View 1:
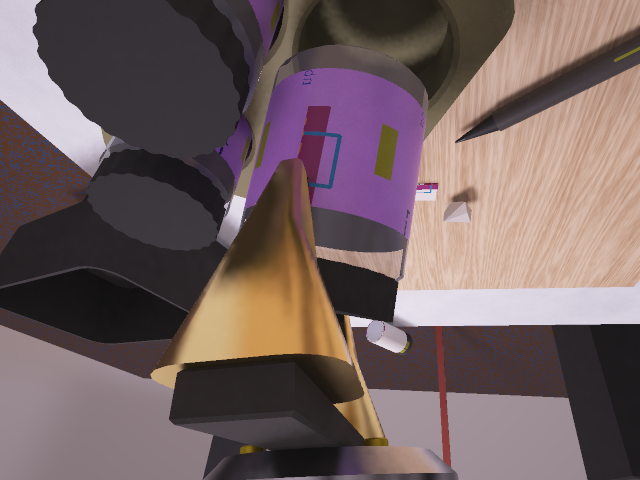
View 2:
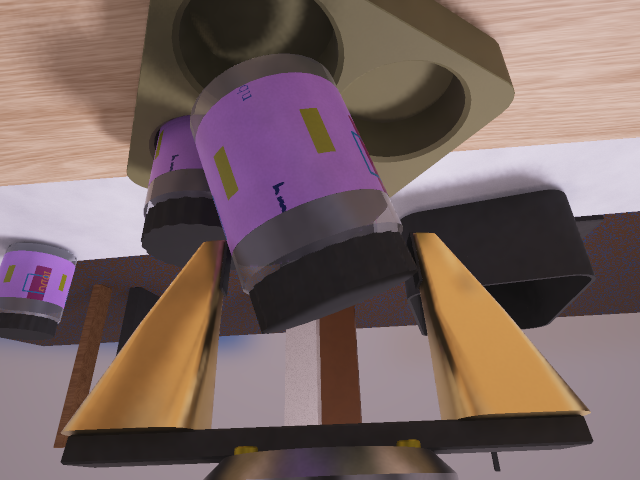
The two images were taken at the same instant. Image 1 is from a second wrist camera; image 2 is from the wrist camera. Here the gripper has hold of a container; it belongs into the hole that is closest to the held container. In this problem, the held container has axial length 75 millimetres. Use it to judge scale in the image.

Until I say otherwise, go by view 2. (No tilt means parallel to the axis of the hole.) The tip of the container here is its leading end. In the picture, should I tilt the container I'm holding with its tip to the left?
No
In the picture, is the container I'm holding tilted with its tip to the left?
Yes
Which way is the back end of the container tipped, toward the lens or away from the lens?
Away from the lens
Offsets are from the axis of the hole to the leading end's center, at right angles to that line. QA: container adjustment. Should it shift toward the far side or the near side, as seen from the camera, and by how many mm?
Near side, 7 mm
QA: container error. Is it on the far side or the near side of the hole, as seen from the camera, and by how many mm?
Far side, 7 mm
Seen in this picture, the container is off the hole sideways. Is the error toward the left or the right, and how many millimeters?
Toward the right, 2 mm
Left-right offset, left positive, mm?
-2 mm
